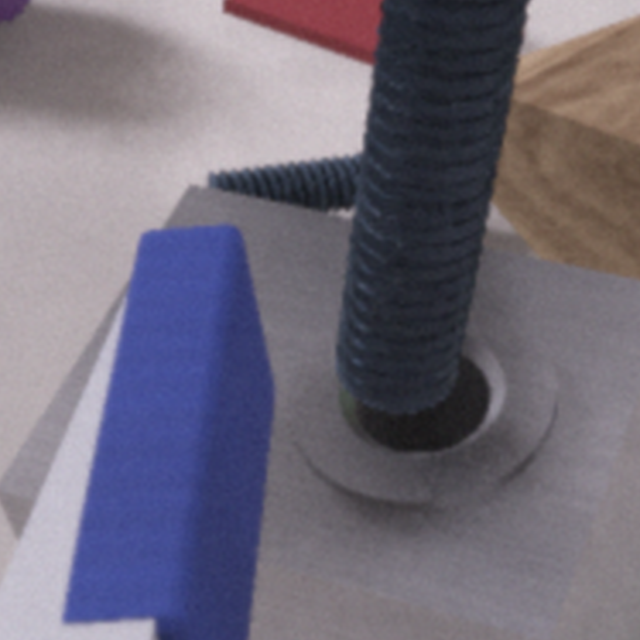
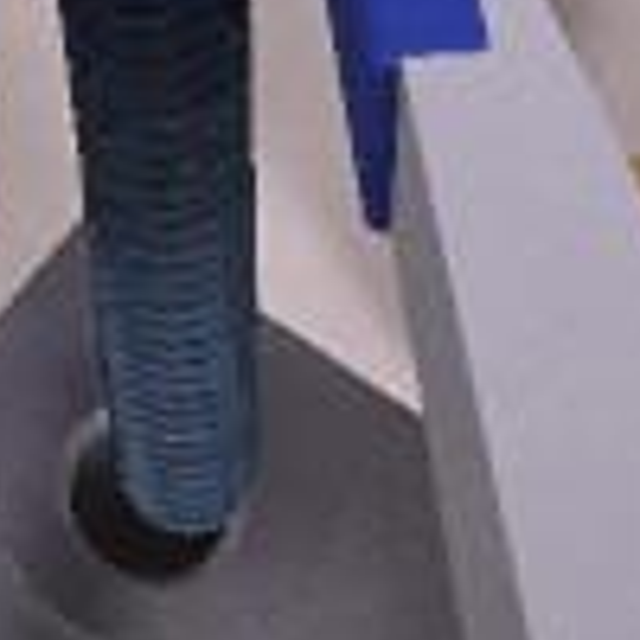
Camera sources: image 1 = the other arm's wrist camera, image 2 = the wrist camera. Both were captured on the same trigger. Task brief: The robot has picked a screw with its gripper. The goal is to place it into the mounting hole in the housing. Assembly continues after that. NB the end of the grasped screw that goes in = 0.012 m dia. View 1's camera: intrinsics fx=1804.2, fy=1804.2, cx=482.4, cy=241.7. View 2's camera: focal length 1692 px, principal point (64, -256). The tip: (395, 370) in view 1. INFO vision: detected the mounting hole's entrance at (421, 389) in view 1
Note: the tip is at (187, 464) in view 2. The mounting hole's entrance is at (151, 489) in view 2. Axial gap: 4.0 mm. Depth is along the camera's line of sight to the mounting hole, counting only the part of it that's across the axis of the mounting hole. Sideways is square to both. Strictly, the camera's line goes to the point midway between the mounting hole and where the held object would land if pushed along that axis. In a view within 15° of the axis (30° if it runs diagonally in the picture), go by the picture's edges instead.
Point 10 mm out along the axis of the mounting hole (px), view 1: (412, 322)
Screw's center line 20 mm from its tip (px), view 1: (420, 214)
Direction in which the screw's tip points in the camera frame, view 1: [-0.14, 0.73, 0.67]
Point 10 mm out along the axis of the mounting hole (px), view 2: (173, 425)
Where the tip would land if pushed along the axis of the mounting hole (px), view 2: (179, 489)
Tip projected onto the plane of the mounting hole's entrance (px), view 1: (399, 396)
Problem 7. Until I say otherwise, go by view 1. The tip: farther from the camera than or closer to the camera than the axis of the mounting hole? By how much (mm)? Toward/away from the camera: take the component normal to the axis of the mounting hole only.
0.4 mm closer
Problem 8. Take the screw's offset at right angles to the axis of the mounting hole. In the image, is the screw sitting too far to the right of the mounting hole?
No
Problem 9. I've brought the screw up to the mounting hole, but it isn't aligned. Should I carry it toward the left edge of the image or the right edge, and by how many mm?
The right edge, 2.3 mm
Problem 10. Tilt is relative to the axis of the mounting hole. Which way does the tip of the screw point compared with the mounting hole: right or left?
Left
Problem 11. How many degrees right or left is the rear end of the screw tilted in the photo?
12° right.
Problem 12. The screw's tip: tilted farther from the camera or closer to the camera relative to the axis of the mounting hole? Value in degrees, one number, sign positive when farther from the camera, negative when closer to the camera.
-2
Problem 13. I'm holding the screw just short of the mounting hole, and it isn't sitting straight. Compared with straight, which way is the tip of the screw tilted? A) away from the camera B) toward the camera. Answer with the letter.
B
